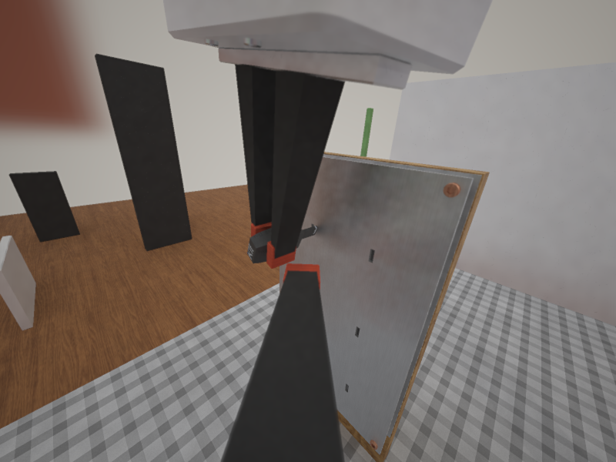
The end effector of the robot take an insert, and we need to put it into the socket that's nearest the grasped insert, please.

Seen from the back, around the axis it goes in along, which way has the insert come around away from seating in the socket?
Clockwise
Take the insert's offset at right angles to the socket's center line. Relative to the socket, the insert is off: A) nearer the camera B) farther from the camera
A
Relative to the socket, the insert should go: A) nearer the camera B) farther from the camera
B
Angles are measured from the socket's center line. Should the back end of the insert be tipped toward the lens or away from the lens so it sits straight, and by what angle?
Toward the lens, 6.4°
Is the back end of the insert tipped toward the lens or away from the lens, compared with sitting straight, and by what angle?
Away from the lens, 6.4°
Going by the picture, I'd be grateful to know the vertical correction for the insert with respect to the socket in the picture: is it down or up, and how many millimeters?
Up, 1 mm
